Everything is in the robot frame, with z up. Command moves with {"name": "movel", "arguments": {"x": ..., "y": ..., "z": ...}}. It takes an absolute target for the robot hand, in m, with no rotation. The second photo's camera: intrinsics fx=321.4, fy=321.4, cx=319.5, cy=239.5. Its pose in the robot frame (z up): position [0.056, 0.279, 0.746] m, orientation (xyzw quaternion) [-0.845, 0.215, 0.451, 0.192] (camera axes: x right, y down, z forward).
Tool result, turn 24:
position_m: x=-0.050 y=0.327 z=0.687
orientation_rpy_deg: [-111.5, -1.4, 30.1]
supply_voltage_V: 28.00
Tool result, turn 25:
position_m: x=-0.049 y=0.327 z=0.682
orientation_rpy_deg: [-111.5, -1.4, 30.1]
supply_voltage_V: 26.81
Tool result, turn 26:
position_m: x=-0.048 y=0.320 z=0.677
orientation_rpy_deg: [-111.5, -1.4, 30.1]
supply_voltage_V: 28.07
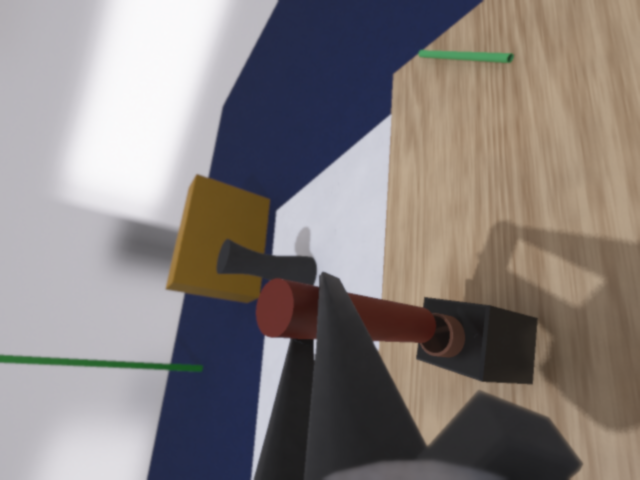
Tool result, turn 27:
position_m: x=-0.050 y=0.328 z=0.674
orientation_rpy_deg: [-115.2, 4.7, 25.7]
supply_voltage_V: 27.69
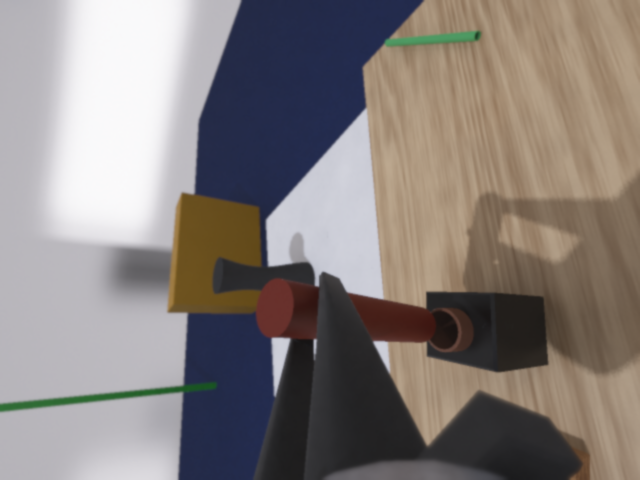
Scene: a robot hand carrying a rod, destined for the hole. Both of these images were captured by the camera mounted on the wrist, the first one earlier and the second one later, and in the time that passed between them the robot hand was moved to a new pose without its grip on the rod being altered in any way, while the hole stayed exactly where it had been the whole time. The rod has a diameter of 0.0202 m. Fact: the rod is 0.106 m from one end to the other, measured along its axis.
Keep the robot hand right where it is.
{"name": "movel", "arguments": {"x": -0.050, "y": 0.328, "z": 0.674}}
